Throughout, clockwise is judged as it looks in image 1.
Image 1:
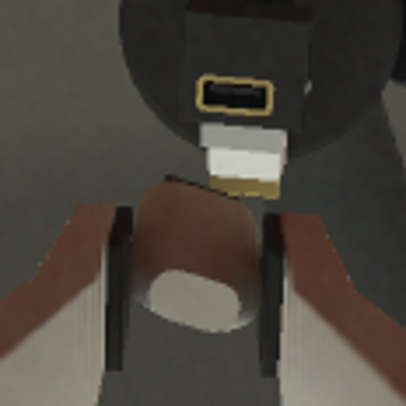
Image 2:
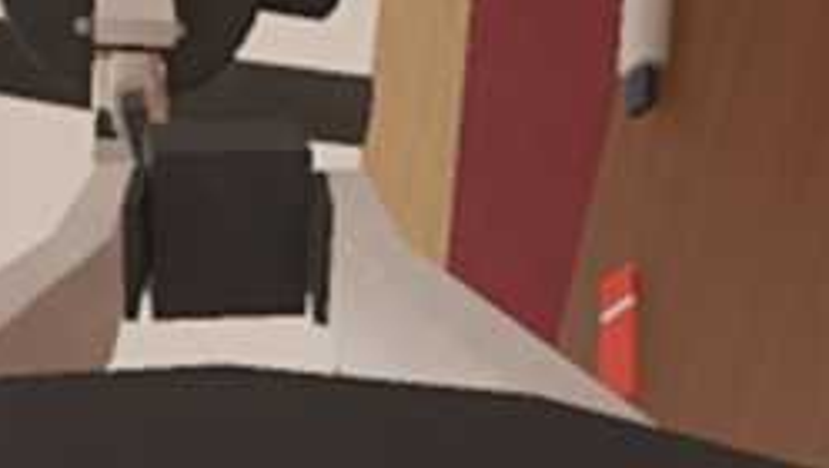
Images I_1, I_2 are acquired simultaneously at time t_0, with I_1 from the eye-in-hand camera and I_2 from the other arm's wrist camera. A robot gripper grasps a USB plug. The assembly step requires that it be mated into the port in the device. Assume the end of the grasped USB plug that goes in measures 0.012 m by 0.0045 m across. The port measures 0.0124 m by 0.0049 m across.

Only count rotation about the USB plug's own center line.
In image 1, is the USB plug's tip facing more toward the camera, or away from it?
away
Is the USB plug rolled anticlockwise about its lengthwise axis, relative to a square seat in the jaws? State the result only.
no
